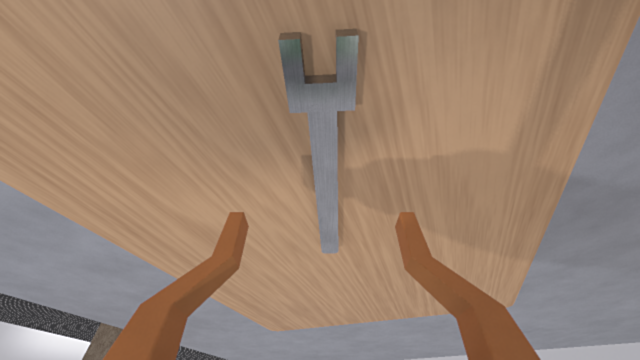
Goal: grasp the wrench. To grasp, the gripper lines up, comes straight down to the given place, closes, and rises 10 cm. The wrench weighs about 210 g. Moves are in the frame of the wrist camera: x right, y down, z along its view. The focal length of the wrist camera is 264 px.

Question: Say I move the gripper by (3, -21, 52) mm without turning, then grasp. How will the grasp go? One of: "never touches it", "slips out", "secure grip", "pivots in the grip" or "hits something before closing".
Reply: secure grip

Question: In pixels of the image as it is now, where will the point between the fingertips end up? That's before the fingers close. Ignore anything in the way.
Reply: (325, 175)

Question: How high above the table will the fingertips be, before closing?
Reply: 4 mm

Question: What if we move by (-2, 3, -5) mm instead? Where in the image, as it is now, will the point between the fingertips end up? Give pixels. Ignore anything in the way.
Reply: (317, 227)

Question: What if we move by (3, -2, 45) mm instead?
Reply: (325, 206)
